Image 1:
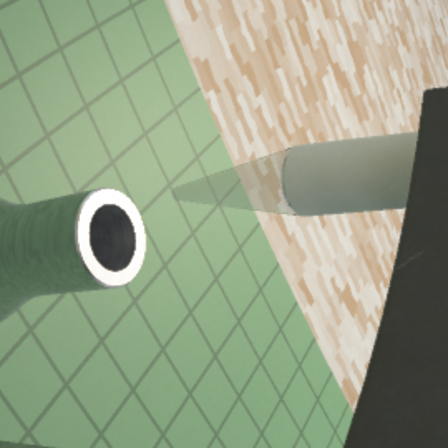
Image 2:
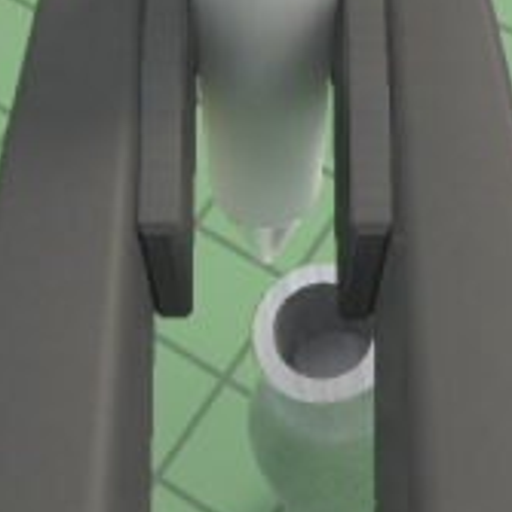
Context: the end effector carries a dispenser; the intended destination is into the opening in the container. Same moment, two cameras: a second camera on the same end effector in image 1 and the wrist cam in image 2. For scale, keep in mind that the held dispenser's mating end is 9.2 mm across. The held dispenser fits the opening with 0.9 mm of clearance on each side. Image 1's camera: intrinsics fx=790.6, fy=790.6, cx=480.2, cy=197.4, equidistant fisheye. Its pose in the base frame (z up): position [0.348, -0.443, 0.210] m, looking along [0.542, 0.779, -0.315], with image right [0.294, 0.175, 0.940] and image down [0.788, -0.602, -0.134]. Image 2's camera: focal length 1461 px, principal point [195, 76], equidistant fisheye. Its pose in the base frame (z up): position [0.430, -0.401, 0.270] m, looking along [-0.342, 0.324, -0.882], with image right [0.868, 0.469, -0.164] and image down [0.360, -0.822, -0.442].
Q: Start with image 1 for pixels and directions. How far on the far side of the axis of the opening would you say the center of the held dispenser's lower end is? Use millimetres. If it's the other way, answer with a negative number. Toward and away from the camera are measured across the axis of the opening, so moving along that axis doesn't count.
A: -2
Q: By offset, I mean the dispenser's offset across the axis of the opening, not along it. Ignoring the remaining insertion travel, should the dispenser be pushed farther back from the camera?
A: Yes.
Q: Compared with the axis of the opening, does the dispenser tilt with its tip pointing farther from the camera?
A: No
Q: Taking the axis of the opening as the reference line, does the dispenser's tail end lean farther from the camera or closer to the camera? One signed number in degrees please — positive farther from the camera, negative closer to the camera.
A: 6
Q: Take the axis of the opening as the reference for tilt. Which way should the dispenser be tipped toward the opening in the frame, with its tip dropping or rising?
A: dropping
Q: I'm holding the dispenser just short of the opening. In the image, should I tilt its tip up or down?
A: Down
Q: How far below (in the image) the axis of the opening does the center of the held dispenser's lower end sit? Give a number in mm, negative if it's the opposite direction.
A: -5
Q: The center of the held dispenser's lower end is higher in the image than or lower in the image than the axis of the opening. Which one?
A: Higher
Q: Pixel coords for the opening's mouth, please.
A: [113, 237]
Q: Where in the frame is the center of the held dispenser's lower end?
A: [175, 193]
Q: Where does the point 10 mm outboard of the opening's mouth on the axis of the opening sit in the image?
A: [157, 230]
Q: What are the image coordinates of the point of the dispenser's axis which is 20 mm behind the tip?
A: [297, 181]
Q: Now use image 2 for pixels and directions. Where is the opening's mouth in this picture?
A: [323, 330]
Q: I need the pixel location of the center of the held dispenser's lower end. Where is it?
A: [264, 255]
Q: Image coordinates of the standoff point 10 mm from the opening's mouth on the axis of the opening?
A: [315, 303]
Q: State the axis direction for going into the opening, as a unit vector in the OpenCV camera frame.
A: [0.16, 0.44, 0.88]
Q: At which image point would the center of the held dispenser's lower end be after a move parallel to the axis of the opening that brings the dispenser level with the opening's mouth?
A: [282, 304]
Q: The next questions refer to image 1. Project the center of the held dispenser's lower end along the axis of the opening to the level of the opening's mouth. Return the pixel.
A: [98, 208]
